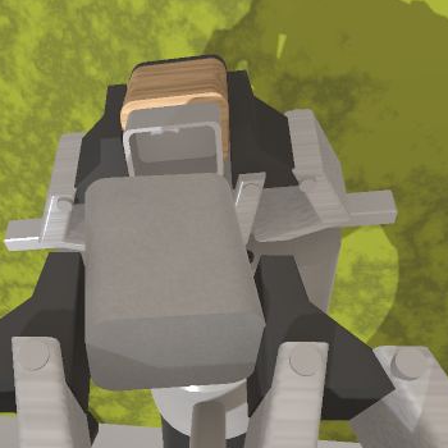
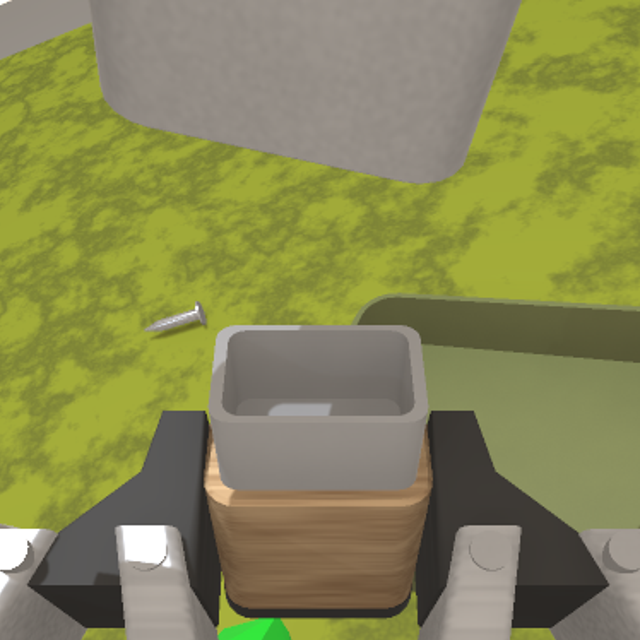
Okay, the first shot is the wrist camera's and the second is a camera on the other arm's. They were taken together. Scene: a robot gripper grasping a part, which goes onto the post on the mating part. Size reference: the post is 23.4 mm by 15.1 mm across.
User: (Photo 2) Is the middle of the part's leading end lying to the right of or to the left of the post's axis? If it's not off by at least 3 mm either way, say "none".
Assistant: none
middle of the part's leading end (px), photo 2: (297, 75)
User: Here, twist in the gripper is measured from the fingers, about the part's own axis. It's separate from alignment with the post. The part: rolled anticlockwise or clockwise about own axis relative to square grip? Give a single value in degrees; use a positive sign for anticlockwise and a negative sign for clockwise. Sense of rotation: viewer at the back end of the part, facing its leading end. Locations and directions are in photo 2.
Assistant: -1
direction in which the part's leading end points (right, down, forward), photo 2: [-0.13, 0.44, 0.89]
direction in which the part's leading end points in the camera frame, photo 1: [-0.08, -0.77, 0.63]
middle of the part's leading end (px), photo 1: (157, 215)
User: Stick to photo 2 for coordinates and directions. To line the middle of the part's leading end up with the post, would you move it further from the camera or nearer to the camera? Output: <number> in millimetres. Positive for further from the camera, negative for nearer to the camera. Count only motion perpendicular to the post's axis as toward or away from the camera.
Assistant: -2.2
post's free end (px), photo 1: (173, 155)
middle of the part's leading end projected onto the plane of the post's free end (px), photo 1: (166, 148)
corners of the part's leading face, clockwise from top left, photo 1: (82, 177), (231, 170), (221, 247), (91, 254)
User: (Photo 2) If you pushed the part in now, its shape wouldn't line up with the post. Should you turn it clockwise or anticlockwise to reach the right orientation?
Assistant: Turn it anticlockwise.
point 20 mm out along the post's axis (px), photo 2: (318, 205)
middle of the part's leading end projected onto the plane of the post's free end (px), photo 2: (303, 357)
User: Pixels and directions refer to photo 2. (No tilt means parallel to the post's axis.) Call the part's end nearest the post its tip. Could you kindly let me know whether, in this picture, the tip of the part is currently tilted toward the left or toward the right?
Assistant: The tip is tilted toward the left.
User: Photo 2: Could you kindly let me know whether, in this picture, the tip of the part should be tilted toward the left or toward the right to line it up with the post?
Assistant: The tip should be tilted toward the right.
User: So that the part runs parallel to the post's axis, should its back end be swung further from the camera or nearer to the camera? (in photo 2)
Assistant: further
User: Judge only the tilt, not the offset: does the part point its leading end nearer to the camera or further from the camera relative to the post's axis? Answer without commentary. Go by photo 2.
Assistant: further
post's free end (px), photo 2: (318, 371)
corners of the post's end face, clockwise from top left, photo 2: (217, 325), (418, 325), (430, 422), (206, 422)
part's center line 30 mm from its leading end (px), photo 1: (172, 332)
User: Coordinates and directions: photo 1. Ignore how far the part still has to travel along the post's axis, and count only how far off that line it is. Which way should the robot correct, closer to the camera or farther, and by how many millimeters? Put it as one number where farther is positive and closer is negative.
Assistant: +1.7 mm
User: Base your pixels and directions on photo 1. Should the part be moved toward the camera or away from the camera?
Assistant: away from the camera
